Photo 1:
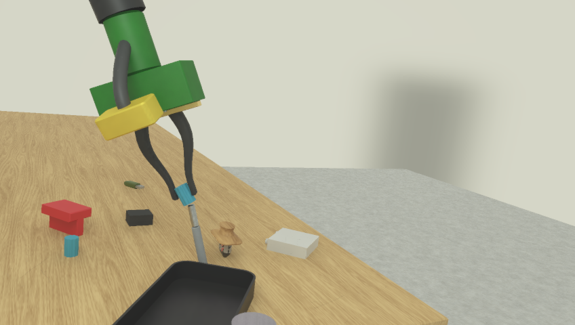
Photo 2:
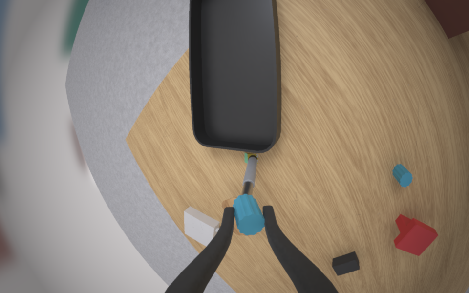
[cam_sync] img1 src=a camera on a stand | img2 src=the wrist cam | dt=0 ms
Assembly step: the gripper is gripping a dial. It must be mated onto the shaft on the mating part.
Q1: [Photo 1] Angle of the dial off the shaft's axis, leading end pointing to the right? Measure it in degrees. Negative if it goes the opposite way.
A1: 16.2
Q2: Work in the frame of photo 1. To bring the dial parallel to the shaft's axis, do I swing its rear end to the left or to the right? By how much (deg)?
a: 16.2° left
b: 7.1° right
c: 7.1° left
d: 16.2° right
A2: d
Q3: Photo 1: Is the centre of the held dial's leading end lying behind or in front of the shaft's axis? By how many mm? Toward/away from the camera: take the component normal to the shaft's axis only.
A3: in front, 2 mm
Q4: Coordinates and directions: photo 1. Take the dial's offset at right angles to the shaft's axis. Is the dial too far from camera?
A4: No
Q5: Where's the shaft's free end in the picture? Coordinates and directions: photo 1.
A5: [190, 204]
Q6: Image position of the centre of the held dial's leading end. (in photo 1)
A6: [189, 202]
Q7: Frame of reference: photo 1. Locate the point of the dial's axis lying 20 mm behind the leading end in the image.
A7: [181, 187]
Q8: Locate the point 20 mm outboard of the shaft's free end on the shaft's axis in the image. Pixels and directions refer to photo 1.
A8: [187, 187]
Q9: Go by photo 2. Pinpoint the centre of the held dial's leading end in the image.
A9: [244, 204]
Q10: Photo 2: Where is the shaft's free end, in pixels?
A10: [244, 204]
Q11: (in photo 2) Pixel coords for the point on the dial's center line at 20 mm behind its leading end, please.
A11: [250, 222]
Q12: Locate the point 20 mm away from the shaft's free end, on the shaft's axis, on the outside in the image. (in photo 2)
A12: [241, 223]
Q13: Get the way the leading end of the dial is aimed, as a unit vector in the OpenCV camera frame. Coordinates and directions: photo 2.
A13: [-0.12, -0.24, 0.96]
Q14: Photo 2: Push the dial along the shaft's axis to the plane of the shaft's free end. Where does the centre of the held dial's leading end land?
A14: [244, 202]
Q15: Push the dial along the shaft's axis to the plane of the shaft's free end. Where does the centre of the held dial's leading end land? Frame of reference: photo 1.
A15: [190, 204]
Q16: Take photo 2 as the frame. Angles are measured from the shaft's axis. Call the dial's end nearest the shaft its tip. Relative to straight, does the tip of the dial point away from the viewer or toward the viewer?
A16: away
